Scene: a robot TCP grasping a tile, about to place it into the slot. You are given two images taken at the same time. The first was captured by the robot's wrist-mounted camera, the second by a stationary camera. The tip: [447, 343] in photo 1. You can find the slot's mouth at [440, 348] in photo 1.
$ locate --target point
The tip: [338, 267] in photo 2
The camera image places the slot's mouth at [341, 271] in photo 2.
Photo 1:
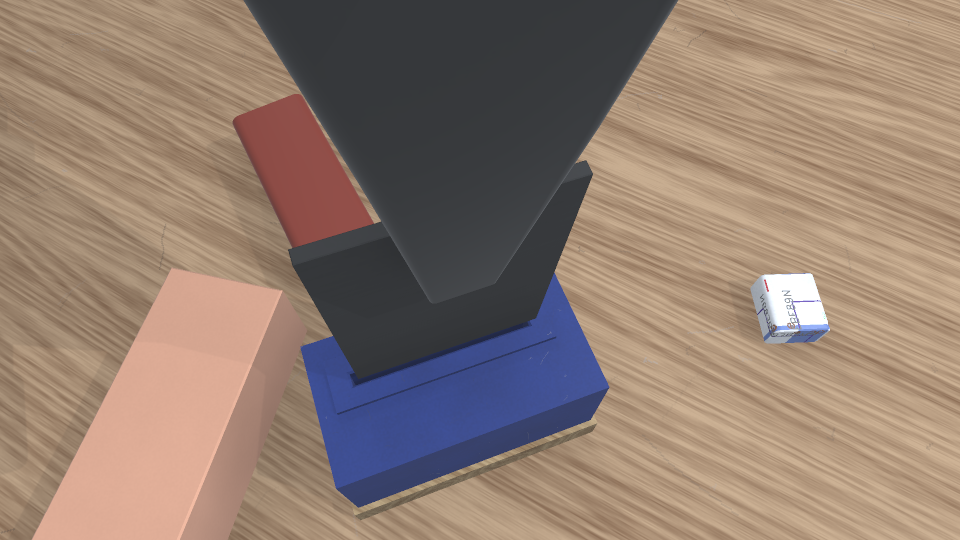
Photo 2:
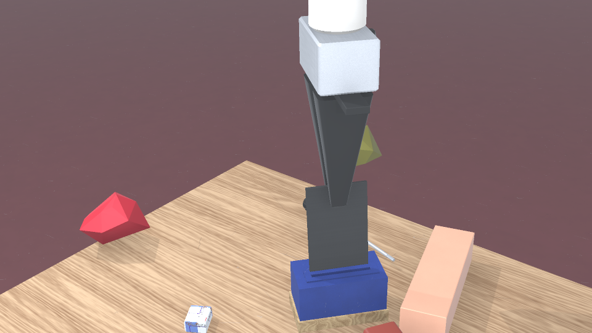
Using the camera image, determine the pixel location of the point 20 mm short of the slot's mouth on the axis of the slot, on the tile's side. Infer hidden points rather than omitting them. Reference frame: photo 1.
[436, 321]

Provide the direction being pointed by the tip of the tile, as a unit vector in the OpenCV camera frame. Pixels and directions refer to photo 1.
[-0.04, 0.39, 0.92]

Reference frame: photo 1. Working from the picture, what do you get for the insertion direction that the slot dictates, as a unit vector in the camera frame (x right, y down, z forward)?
[0.00, 0.47, 0.88]

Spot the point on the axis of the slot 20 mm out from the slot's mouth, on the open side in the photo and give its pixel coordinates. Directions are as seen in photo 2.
[341, 253]

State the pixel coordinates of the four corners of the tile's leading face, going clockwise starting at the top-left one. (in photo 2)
[309, 270], [367, 262], [368, 263], [310, 272]

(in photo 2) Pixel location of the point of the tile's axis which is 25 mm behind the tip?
[338, 242]

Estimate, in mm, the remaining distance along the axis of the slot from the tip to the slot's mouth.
4.6 mm

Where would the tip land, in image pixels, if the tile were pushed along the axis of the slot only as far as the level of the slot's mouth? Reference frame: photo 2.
[338, 271]

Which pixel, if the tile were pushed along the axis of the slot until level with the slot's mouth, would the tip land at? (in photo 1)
[448, 349]

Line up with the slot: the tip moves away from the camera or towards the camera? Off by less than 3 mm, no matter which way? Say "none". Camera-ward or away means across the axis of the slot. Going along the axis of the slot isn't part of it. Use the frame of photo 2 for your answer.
none

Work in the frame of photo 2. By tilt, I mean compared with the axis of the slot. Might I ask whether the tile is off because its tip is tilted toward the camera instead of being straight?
Yes

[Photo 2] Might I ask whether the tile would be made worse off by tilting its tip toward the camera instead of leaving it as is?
Yes

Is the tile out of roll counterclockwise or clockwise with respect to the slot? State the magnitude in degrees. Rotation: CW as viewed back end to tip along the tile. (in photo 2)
0°

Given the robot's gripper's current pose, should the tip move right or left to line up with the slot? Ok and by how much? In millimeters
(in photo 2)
2.2 mm right

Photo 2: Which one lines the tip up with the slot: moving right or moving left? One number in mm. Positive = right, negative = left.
+2.2

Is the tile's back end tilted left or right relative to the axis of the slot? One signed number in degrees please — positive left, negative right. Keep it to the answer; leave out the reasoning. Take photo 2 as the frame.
+2

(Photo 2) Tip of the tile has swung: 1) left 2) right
2

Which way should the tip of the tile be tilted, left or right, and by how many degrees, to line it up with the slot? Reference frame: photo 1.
Right, 2 degrees
